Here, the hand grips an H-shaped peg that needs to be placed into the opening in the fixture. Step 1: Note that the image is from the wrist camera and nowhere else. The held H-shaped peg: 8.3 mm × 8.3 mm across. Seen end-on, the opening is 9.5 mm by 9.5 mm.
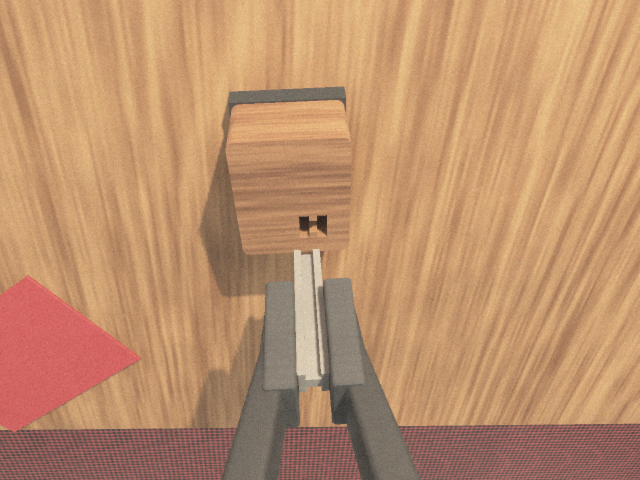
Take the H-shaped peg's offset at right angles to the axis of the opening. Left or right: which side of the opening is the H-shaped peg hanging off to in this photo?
left
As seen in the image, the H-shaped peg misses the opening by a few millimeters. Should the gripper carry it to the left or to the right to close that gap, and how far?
To the right, 2.7 mm
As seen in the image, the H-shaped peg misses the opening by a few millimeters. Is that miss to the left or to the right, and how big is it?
To the left, 2.7 mm
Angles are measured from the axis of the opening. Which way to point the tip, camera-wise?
Toward the camera.
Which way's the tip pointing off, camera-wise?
Away from the camera.
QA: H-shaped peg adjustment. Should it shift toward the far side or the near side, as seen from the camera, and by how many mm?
Near side, 3.6 mm
